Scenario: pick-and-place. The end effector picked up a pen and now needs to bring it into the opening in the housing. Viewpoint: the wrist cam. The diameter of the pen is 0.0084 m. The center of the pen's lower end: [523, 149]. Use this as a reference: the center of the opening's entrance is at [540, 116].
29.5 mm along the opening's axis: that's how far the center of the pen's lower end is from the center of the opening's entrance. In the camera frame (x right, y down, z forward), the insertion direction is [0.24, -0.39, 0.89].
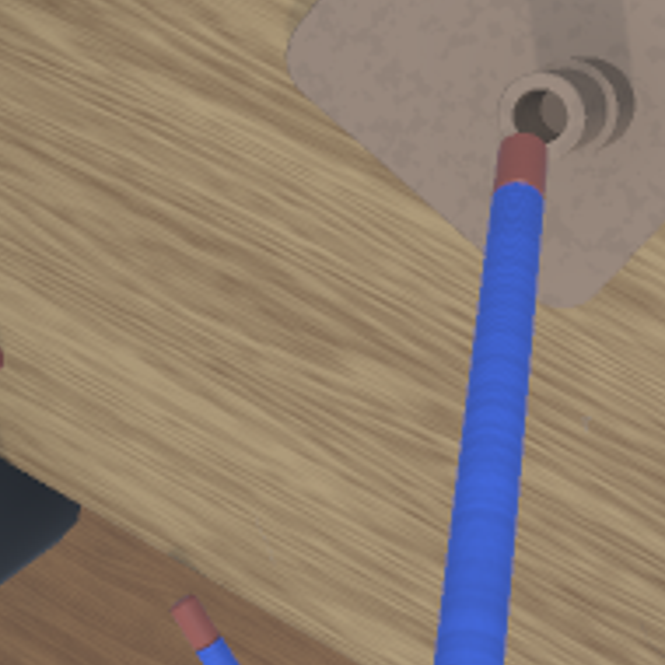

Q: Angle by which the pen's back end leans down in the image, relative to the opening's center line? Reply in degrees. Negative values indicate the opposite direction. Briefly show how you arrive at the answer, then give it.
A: Leading end at [523, 149]
50 mm back along its center line: [500, 361]
If it were straight, that would be at [441, 179]
The difference has a component of 189.8 px down in the image
At about 7.13 px/mm, that's 189.8 / 7.13 = 26.6 mm
Its back end leans asin(26.6 / 50) = 32° that way, so its leading end points up in the image
=> +32
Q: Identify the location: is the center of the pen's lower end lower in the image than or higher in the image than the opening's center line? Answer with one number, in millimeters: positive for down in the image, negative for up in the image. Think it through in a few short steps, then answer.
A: Leading end at [523, 149], opening at [540, 116]
Gap along the axis ≈ 29.5 mm
Pushed straight in, it lands at [557, 137]
Its miss has a component of 20.2 px down in the image
Scale that way ≈ 5.23 px/mm
Offset = 20.2 / 5.23 = 3.9 mm
=> +3.9
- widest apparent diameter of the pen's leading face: 38 px
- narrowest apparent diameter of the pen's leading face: 30 px
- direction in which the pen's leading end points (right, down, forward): [0.08, -0.83, 0.56]
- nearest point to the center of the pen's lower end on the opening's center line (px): [504, 126]
